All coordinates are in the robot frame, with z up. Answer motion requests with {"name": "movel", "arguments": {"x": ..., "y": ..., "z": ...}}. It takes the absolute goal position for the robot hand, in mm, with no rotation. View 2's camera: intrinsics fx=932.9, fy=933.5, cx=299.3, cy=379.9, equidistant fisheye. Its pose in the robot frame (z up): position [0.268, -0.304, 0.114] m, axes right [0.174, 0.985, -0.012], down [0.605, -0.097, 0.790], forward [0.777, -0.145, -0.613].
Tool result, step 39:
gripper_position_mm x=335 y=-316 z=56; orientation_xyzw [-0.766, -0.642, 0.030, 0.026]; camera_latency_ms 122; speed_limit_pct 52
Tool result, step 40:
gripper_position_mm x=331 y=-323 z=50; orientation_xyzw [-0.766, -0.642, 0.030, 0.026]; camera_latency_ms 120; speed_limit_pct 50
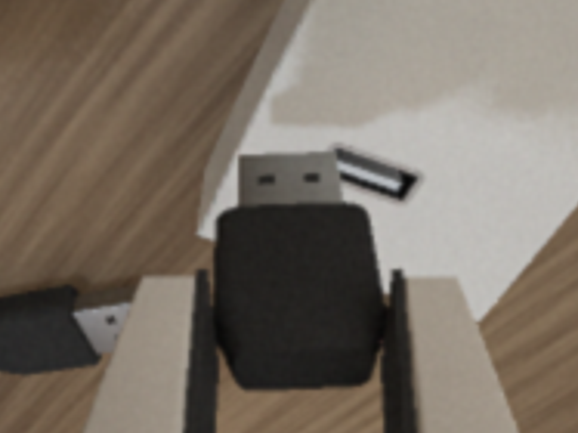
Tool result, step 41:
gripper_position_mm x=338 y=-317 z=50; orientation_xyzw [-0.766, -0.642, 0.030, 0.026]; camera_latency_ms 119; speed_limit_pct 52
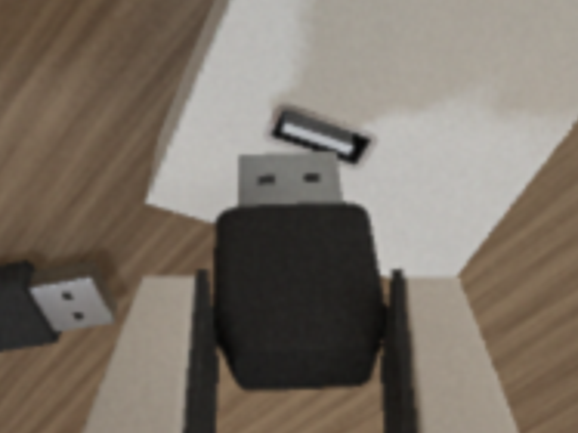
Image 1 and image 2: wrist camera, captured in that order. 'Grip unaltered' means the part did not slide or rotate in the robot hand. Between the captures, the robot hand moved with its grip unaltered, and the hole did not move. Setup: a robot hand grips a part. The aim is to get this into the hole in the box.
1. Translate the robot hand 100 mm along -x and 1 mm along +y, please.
{"name": "movel", "arguments": {"x": 238, "y": -316, "z": 50}}
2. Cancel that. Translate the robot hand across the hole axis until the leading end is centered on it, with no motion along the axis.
{"name": "movel", "arguments": {"x": 340, "y": -313, "z": 50}}
